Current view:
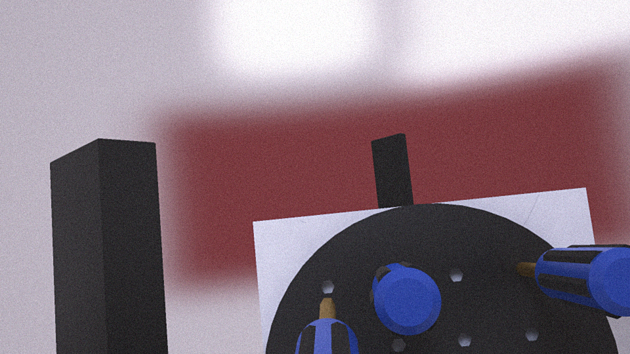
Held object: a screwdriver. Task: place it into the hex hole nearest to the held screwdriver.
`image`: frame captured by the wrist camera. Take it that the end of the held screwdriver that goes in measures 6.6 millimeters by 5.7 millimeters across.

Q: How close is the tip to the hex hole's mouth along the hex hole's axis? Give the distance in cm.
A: Hard to tell when looking along the axis: about 1.20 to 4.20 cm. A side view would settle it.
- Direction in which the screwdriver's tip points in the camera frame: [0.02, -0.01, 1.00]

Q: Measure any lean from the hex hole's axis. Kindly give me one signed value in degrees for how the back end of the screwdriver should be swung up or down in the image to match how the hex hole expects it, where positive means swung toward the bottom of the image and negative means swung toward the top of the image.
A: -8°
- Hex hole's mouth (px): (327,286)
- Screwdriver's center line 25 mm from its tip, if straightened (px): (323,310)
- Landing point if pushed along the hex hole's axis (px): (332,297)
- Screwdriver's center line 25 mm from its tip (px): (327,319)
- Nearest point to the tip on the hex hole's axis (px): (321,292)
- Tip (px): (327,304)
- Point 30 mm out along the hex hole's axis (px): (322,291)

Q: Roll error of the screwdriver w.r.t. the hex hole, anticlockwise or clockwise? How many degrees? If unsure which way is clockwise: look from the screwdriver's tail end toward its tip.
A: Clockwise, 6 degrees

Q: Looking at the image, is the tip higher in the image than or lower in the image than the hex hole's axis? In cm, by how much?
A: Lower, 0.51 cm
